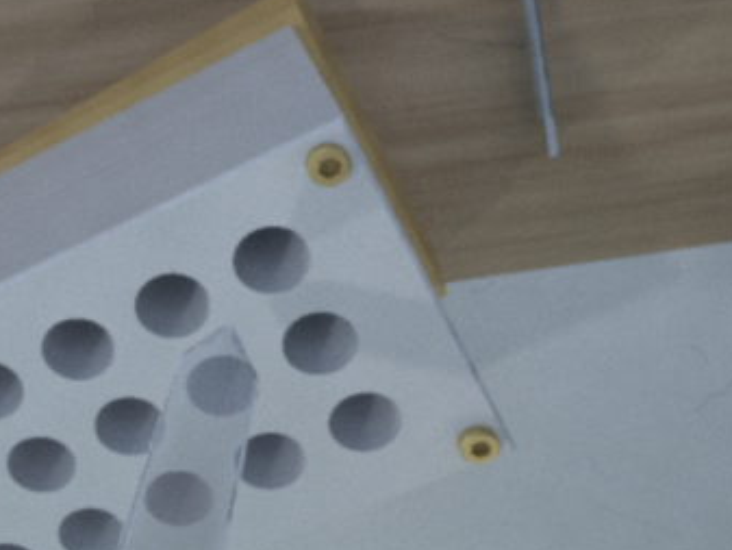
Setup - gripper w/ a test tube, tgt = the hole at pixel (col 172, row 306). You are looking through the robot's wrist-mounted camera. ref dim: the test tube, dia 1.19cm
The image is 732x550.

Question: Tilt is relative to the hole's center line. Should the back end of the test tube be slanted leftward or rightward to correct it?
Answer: It should be slanted rightward.

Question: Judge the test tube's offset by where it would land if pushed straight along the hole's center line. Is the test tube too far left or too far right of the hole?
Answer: right

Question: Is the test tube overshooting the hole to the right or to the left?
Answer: right

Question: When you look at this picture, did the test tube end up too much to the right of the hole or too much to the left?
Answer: right

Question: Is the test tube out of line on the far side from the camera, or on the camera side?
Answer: On the camera side, 1.1 mm.
